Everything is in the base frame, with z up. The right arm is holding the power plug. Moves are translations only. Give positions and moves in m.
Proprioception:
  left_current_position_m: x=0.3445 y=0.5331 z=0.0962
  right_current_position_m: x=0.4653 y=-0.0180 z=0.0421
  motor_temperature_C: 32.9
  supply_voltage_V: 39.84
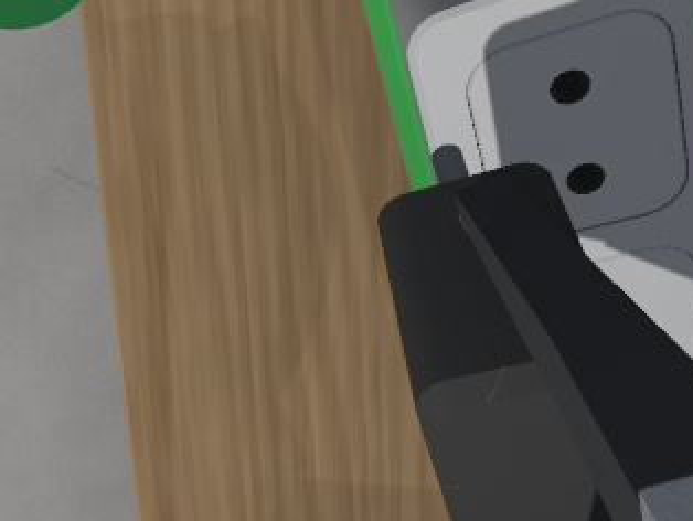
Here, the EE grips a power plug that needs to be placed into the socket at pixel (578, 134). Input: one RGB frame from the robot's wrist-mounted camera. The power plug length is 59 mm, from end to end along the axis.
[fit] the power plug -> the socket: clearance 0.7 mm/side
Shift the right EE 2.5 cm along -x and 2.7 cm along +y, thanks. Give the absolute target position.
x=0.4403 y=0.0090 z=0.0421
